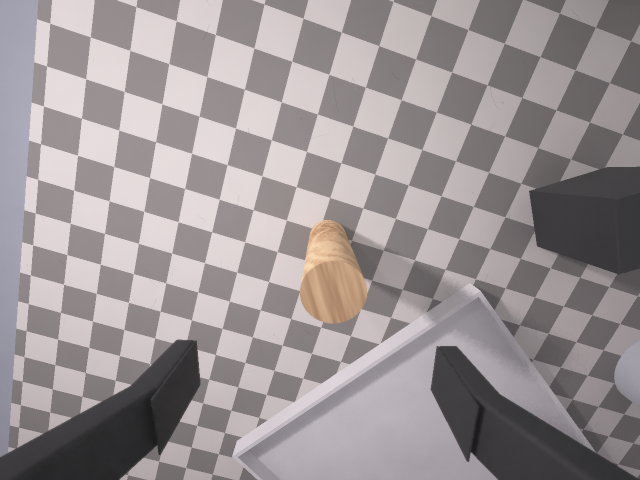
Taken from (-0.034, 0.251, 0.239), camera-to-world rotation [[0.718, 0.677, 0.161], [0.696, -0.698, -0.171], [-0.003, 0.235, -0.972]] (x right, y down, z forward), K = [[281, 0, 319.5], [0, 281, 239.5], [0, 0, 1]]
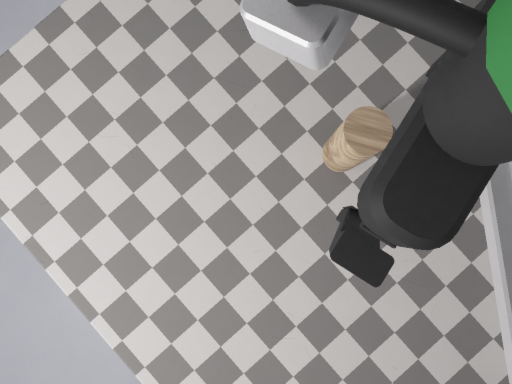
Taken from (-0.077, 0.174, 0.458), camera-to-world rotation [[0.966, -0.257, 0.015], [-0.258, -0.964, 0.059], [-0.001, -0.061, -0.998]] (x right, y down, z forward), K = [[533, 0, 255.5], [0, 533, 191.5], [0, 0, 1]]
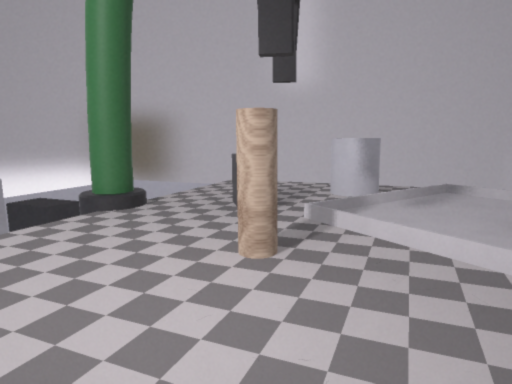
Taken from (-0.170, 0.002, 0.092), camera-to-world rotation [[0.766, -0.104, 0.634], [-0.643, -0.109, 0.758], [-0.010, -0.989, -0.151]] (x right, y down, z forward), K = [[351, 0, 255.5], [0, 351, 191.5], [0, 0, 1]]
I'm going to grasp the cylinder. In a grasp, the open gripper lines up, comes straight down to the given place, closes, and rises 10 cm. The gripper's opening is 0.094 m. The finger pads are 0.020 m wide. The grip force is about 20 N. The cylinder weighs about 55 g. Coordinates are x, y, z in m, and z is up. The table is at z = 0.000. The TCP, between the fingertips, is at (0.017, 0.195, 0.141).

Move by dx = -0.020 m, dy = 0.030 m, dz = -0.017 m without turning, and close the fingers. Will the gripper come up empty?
Yes

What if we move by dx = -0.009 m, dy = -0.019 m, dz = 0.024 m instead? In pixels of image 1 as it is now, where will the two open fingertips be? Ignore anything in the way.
(108, 432) and (398, 439)

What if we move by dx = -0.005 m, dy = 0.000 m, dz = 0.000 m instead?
(189, 355) and (425, 361)

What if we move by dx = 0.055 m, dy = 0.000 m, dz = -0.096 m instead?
(308, 323) and (431, 326)

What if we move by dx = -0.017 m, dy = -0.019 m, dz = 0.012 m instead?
(115, 389) and (375, 395)
